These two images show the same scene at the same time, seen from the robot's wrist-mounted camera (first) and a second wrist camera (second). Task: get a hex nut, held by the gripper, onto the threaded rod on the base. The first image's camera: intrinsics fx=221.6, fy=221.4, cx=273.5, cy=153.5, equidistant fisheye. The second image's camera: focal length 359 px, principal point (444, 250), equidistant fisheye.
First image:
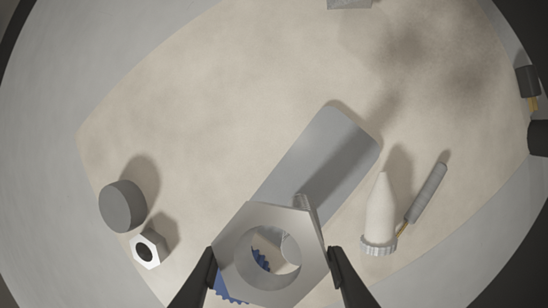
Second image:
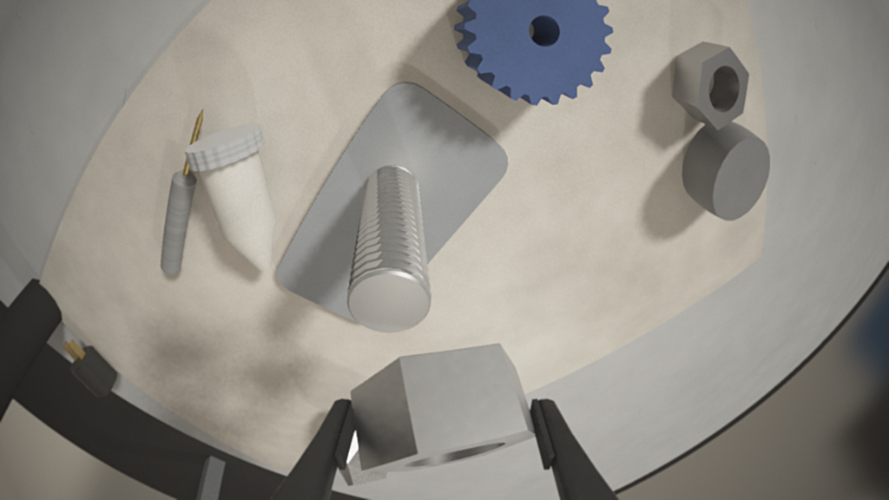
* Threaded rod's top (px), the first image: (302, 249)
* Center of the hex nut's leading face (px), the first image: (278, 248)
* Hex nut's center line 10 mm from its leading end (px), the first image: (272, 254)
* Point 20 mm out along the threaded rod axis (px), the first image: (303, 275)
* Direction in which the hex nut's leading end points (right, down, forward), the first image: [0.22, 0.22, 0.95]
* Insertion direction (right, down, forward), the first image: [0.11, -0.07, 0.99]
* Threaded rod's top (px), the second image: (388, 305)
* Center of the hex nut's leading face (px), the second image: (437, 379)
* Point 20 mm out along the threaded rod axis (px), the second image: (388, 377)
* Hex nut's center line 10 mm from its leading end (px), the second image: (447, 424)
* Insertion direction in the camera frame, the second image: [-0.11, -0.56, 0.82]
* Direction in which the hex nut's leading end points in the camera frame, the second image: [-0.22, -0.76, 0.61]
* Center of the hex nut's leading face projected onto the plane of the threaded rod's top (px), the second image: (431, 328)
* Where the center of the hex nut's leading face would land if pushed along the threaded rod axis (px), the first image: (281, 231)
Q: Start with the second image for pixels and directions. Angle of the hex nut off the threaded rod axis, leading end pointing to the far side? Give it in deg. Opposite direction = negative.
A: -17
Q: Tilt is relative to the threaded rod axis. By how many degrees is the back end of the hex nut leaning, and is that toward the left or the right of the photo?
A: 7°, toward the right.
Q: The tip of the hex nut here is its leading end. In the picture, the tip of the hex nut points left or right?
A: left
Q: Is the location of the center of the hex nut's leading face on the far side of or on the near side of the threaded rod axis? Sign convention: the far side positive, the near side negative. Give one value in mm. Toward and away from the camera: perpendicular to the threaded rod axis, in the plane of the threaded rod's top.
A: +8.3
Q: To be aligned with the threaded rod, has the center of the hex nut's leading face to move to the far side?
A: No
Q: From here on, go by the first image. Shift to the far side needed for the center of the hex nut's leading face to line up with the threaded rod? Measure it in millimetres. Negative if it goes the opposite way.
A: +8.2
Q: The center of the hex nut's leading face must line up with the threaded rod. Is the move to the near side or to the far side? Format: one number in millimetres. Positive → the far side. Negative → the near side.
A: +8.2
